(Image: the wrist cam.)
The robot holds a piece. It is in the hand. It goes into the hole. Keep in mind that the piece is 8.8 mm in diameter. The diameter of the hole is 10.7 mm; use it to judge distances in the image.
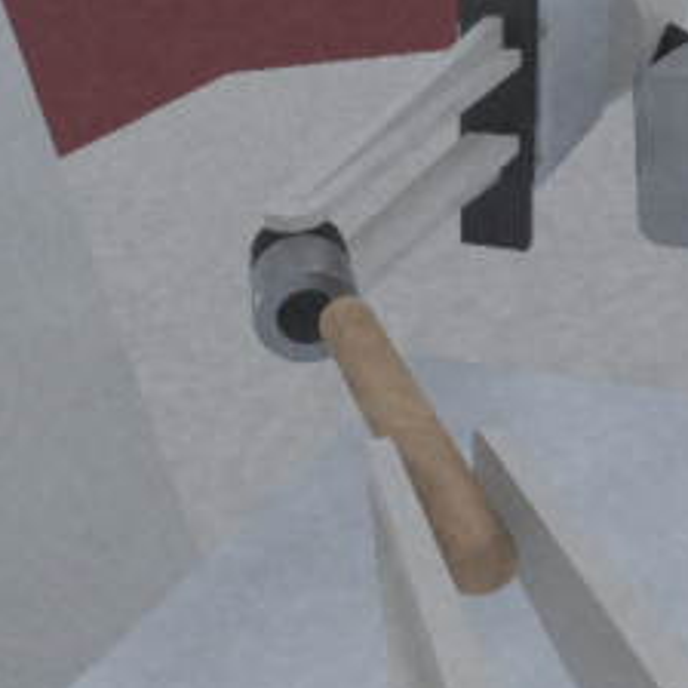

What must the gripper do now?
Swing the piece's tail end 9° left and 3° toward the camera, pivoting on its tip. Shift the piece 5.8 mm left and 2.9 mm away from the camera. Then slide it straight in.
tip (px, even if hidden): (344, 318)
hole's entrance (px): (307, 317)
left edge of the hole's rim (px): (276, 323)
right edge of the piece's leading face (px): (365, 312)
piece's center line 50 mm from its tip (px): (463, 531)
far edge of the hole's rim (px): (312, 343)
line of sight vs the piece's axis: 34°
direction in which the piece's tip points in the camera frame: [-0.15, -0.49, 0.86]
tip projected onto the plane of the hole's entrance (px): (339, 296)
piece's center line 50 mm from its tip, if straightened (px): (391, 528)
